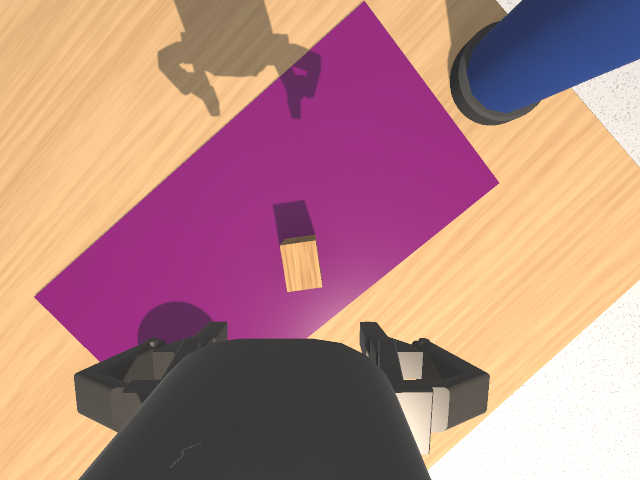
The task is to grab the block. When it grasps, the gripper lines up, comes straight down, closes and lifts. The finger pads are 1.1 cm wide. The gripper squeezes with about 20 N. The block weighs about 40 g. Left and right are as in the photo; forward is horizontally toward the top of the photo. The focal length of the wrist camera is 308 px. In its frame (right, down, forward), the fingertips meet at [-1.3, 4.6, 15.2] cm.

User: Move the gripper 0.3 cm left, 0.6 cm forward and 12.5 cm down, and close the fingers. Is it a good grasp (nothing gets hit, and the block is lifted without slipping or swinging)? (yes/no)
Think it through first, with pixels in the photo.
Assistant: Open fingertips: [263, 266] and [336, 266]
Their height above the table: 5.5 cm
Way in: clear.
Between the pads: nothing. They close 0.9 cm short of it.
Answer: no

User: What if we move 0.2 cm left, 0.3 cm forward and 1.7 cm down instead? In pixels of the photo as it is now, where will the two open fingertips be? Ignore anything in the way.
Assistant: [232, 314] and [351, 314]

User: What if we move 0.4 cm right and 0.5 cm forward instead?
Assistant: [235, 323] and [367, 323]
